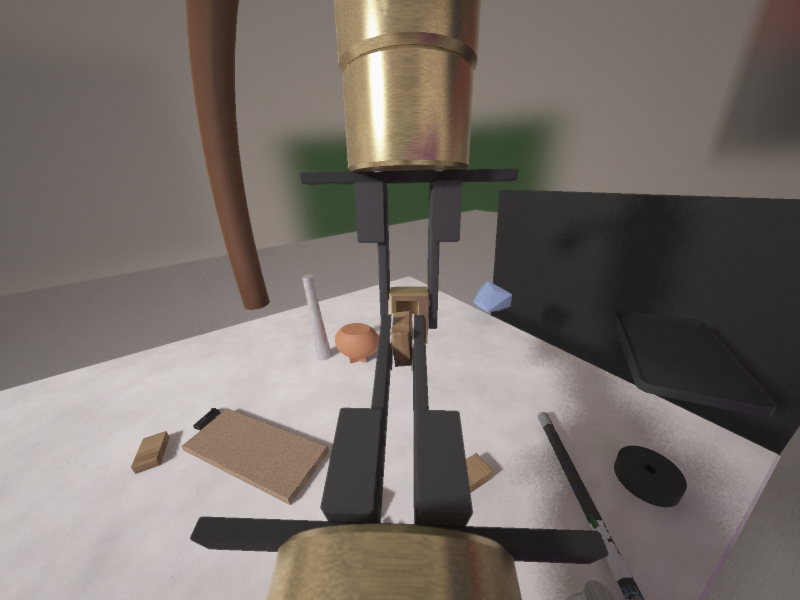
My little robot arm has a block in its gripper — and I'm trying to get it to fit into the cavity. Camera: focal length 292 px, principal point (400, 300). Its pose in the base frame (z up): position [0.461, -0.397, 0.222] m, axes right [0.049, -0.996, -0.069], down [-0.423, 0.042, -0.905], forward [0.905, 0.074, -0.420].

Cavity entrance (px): (407, 319)
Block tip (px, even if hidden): (403, 325)
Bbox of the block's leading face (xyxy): [395, 312, 410, 339]
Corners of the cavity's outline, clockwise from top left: (395, 301), (418, 301), (418, 336), (396, 336)
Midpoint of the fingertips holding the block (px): (402, 328)
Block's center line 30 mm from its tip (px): (401, 347)
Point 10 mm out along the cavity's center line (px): (407, 324)
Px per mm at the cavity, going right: 1.6
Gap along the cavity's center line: 11.7 mm
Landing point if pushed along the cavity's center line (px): (403, 319)
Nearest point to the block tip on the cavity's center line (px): (407, 325)
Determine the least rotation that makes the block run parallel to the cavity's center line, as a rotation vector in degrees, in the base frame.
[0, 0, 0]
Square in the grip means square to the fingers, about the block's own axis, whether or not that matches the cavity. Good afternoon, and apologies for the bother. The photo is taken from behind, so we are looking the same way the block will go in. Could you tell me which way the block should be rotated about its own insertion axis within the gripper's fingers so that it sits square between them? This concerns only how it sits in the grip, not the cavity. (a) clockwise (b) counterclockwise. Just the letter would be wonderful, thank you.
a
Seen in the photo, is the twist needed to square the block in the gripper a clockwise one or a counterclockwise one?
It's a clockwise twist.
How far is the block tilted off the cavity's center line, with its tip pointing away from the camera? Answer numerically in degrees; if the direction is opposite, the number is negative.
0.0
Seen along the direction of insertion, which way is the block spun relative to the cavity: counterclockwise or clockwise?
It's spun counterclockwise.
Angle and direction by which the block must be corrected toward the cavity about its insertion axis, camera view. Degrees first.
5.2° clockwise
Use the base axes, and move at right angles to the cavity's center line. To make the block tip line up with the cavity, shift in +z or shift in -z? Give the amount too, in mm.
-z, 0.1 mm
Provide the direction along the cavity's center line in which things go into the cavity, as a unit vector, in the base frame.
[0.99, 0.03, -0.15]
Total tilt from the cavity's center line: 0.0 degrees
